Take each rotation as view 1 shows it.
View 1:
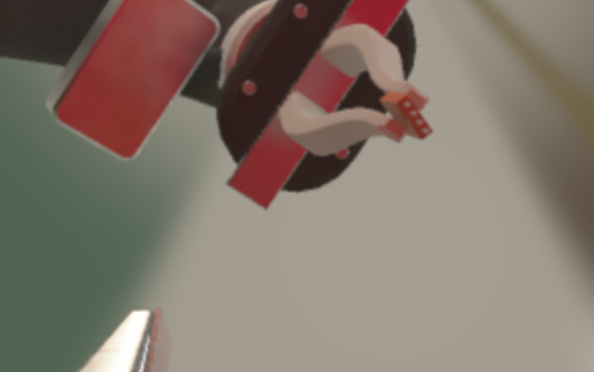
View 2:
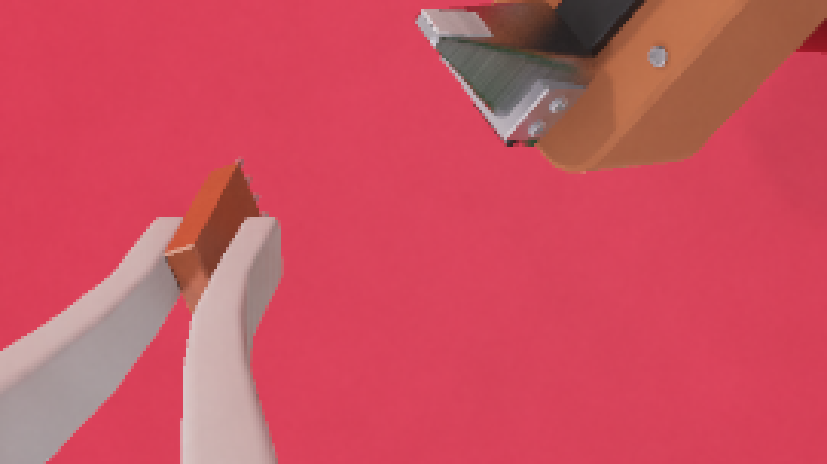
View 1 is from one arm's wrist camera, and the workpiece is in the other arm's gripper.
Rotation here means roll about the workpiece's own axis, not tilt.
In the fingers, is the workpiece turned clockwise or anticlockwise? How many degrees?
19 degrees clockwise
